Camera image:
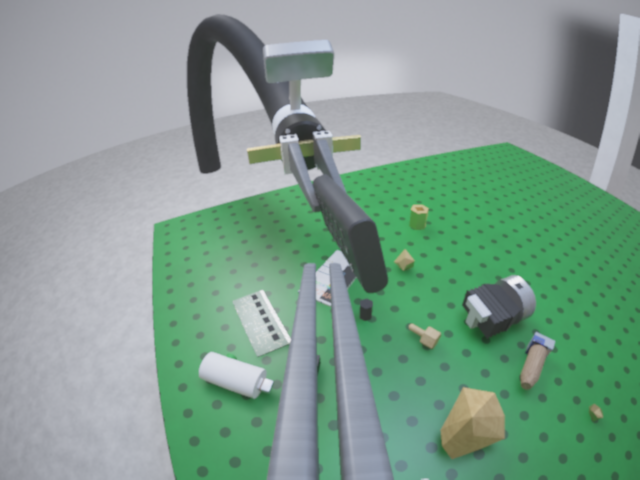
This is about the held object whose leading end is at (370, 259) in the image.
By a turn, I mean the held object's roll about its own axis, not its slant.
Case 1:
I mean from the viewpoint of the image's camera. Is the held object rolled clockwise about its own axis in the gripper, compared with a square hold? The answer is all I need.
No
